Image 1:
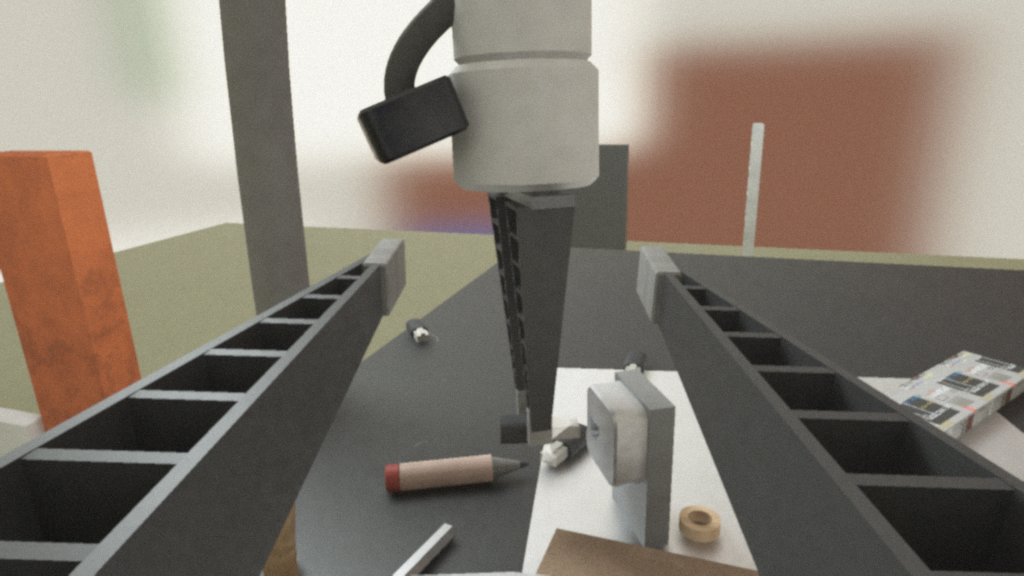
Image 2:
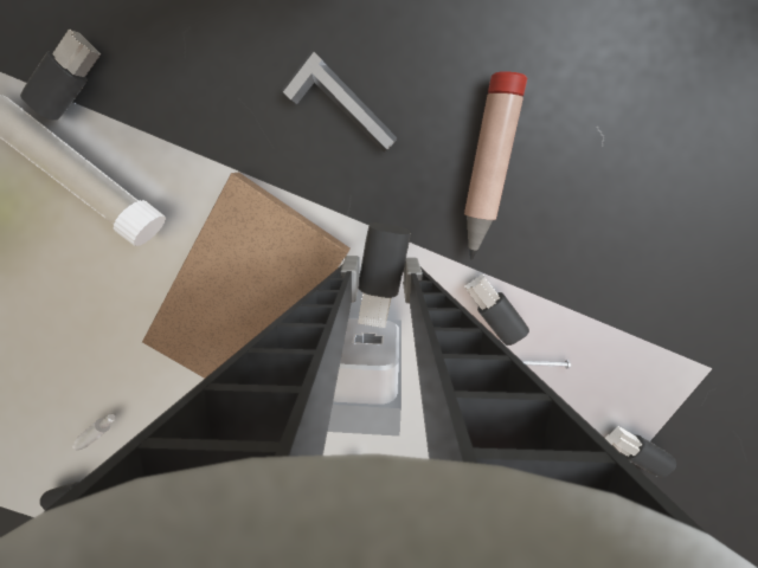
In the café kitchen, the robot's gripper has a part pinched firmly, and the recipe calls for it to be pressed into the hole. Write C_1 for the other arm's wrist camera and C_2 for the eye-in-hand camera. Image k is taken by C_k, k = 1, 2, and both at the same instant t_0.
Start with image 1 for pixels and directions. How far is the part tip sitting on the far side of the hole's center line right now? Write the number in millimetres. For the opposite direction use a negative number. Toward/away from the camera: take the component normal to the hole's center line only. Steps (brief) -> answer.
Image 1: tip at (577, 426), hole at (594, 428)
Image 2: tip at (371, 322), hole at (368, 339)
Let g be the gap along the axis, d the offset away from image 1's camera, and s the offset downward in image 1
s ≈ -1.9 mm
In image 1 it looks 8.7 mm out along the axis: 0.95 g + 0.3 d = 8.7
In image 2 it looks 1.3 mm across the axis (right is positive): 0.89 d - 0.45 s = 1.3
Solving: g = 9.0 mm, d = 0.5 mm
Answer: +0.5
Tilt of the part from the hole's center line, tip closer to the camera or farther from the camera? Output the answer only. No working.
Closer
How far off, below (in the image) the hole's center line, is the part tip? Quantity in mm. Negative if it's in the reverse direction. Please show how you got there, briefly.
Tip at (577, 426), hole at (594, 428)
Gap along the axis ≈ 8.9 mm
Pushed straight in, it lands at (593, 424)
Its miss has a component of 3.6 px up in the image
Scale that way ≈ 1.93 px/mm
Offset = 3.6 / 1.93 = 1.9 mm
Answer: -1.9
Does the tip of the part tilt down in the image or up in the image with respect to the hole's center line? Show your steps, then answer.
Tip at (577, 426)
30 mm back along its center line: (521, 428)
If it were straight, that would be at (522, 434)
The difference has a component of 6.3 px up in the image
At about 1.96 px/mm, that's 6.3 / 1.96 = 3.2 mm
Its tail end leans asin(3.2 / 30) = 6° that way, so its tip points down in the image
Answer: Down
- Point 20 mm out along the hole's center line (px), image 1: (558, 433)
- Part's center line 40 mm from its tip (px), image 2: (389, 232)
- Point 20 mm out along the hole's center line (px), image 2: (369, 297)
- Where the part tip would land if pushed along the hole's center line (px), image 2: (371, 341)
